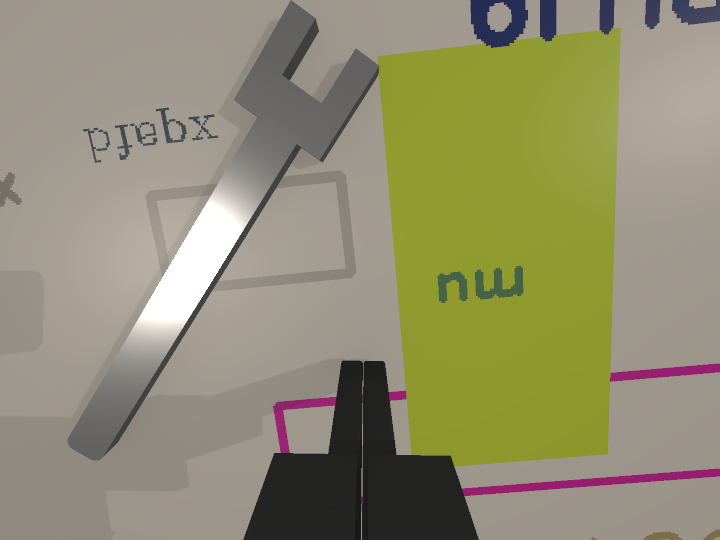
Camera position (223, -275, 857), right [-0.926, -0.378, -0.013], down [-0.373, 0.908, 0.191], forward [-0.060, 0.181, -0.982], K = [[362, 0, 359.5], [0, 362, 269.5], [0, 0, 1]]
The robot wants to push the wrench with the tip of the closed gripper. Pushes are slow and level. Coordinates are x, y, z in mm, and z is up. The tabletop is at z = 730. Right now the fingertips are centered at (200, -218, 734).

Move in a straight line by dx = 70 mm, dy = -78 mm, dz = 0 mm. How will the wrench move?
It slides, and turns counterclockwise by about 20° (seen from above).

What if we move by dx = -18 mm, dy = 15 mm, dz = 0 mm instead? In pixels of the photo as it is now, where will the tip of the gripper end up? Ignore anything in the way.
(392, 422)

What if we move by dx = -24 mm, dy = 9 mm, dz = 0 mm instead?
(412, 414)

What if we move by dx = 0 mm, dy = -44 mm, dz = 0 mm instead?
(411, 261)

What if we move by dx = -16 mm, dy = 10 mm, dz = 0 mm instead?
(392, 408)
